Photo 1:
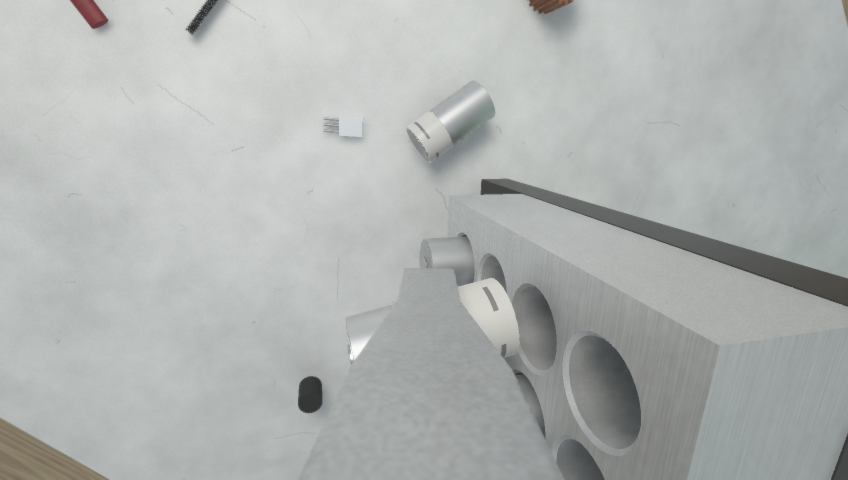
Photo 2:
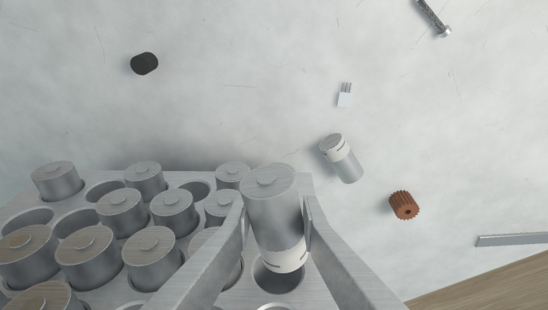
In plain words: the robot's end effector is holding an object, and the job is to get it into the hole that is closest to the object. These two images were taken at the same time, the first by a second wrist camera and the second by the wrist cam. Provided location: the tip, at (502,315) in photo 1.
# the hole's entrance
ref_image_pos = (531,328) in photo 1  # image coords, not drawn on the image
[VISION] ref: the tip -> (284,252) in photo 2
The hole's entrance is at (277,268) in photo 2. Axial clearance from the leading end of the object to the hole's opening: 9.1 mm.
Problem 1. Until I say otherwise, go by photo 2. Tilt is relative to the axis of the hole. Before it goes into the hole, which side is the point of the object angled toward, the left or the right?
It's angled toward the right.
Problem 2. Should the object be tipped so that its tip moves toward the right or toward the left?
Its tip should move toward the left.
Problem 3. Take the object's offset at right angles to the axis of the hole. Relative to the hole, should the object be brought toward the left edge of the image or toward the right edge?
It should be brought toward the left edge.
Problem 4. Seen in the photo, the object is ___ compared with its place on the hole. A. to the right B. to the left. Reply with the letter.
A
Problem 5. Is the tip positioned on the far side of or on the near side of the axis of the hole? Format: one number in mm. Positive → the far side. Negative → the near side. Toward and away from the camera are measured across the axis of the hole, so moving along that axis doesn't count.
3.9
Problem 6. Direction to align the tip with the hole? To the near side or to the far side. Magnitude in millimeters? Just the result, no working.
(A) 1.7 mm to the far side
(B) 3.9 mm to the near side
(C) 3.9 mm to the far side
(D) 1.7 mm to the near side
B
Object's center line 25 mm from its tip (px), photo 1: (431,336)
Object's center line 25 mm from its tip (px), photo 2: (276,219)
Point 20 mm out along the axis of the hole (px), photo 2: (278,244)
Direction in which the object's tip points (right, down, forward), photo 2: [0.19, 0.84, 0.51]
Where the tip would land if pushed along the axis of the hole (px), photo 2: (284,262)
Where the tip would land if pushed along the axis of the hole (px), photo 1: (526,312)
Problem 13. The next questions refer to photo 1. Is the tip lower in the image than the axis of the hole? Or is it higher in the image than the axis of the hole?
Higher
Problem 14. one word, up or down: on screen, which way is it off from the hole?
up
